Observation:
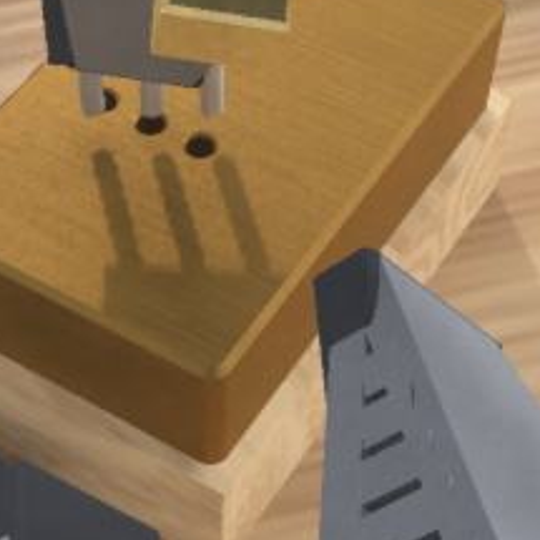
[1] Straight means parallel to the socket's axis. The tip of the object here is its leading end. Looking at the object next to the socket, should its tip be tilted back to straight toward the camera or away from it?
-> Its tip should be tilted back away from the camera.

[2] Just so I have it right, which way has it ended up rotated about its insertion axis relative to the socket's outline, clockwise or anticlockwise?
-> Anticlockwise

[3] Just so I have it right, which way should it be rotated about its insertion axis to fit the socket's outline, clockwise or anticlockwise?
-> Clockwise

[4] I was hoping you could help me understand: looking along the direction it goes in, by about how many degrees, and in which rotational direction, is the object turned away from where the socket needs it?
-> 30° counterclockwise

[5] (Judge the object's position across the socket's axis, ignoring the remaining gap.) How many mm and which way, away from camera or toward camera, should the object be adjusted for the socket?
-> 0.8 mm away from the camera.

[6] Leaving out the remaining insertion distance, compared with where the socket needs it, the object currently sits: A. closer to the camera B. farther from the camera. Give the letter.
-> A

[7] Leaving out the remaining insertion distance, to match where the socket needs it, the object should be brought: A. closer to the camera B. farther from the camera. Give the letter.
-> B
